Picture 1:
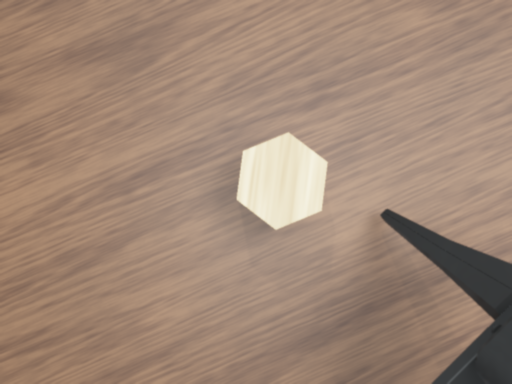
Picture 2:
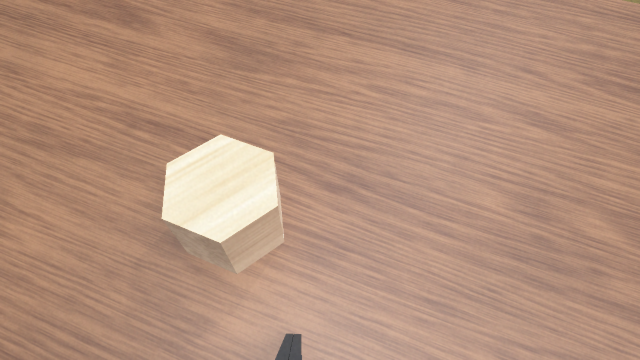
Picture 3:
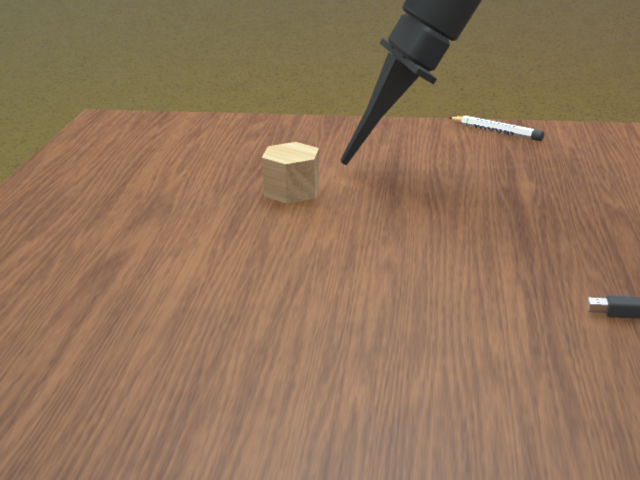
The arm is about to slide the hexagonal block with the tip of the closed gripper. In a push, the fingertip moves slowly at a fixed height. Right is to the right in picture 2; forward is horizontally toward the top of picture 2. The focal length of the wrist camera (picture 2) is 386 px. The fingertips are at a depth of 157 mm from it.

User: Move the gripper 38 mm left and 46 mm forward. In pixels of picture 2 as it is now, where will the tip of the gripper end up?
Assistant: [215, 234]

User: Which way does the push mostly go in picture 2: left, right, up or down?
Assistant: up

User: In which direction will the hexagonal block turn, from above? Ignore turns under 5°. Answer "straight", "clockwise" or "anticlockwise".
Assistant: clockwise

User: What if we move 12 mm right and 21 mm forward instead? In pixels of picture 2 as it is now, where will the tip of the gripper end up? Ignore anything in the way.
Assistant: [322, 288]

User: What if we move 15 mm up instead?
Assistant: [291, 332]
